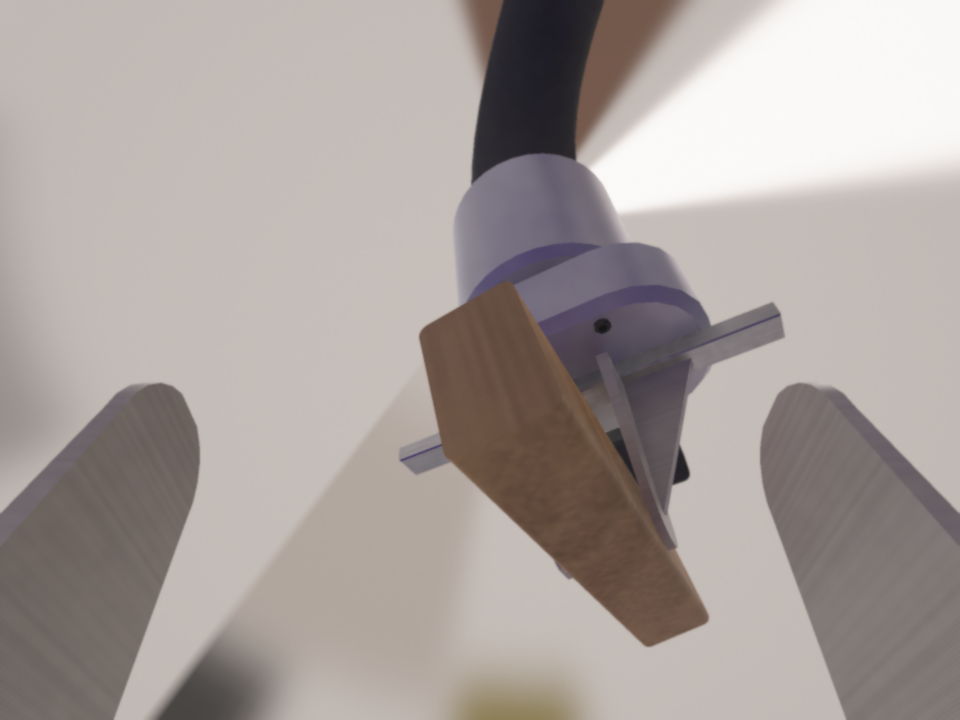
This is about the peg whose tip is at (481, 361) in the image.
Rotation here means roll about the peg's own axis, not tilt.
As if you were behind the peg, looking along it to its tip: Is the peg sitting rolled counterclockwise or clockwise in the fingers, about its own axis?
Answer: Clockwise
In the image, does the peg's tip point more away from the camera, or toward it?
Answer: Toward
